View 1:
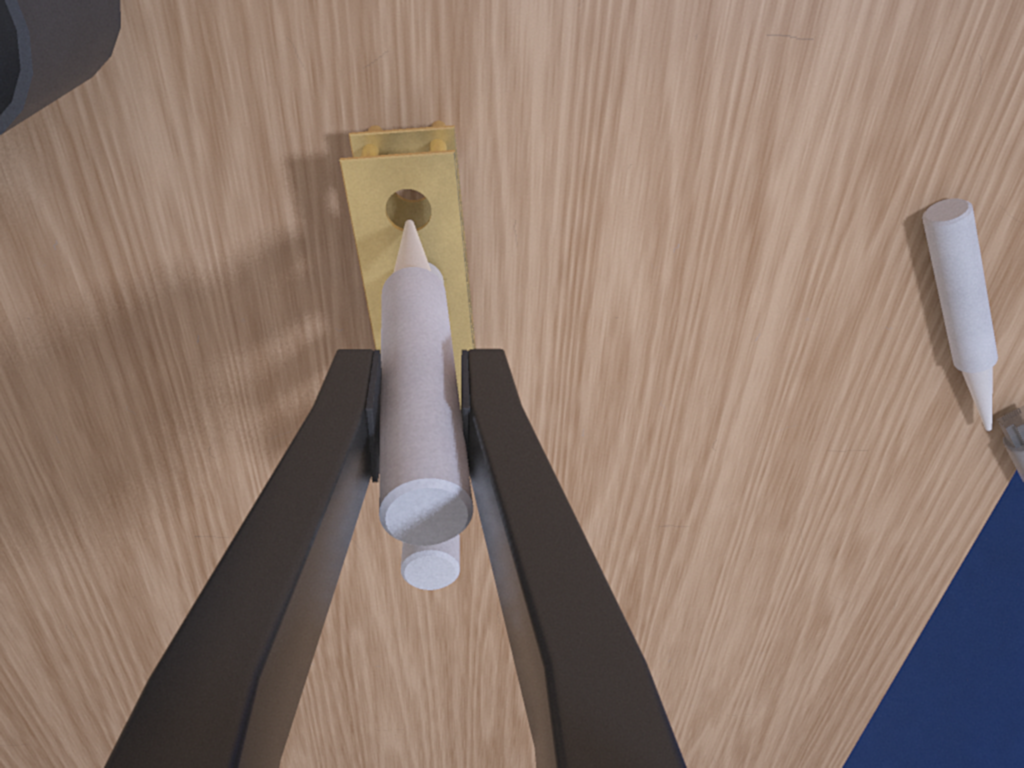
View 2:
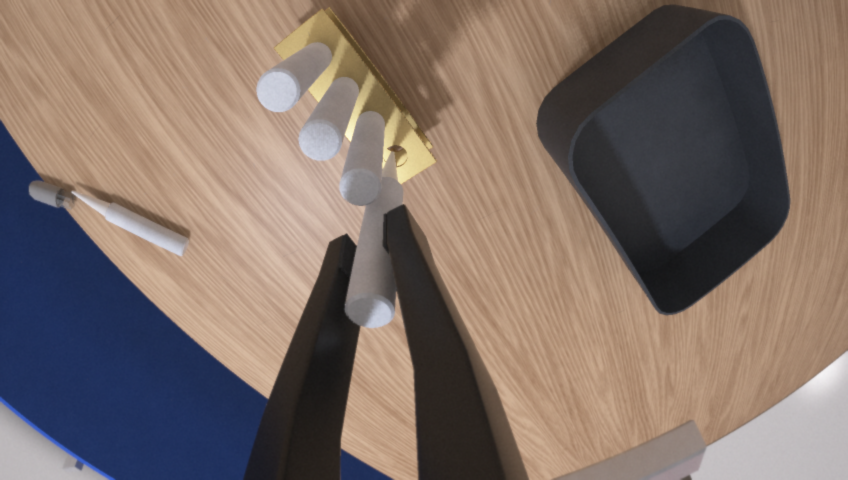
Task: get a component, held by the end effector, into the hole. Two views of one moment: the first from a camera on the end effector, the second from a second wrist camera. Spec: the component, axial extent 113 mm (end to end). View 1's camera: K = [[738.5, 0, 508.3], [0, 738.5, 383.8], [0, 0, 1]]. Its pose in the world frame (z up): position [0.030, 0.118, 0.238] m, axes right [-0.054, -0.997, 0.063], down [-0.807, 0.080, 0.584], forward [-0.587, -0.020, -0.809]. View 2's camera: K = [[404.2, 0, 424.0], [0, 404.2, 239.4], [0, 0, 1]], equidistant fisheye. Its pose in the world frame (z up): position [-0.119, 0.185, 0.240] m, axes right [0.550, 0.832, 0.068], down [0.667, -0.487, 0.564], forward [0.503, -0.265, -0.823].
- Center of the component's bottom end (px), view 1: x=409, y=223
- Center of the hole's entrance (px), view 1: x=408, y=210
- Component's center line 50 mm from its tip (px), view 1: x=414, y=314
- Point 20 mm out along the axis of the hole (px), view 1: x=404, y=241
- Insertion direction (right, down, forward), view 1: [-0.06, -0.58, 0.81]
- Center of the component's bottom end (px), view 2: x=392, y=153
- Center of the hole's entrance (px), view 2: x=395, y=156
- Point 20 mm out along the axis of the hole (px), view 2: x=395, y=172
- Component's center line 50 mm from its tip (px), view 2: x=384, y=202
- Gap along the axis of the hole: 1.8 mm
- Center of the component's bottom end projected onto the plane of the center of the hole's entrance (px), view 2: x=392, y=152
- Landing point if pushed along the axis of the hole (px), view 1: x=409, y=221
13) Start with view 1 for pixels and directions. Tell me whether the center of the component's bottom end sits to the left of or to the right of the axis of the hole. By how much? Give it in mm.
Right, 0.7 mm
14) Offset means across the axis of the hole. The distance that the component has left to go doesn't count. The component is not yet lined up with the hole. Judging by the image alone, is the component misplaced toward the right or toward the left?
Toward the right
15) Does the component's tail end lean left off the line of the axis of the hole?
No
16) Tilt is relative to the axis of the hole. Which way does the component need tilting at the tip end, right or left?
Right
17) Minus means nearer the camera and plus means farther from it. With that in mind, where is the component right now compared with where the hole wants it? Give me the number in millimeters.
+2.9 mm
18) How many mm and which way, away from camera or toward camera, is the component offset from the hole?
2.9 mm away from the camera.
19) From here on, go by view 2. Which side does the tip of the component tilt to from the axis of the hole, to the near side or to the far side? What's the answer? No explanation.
Near side
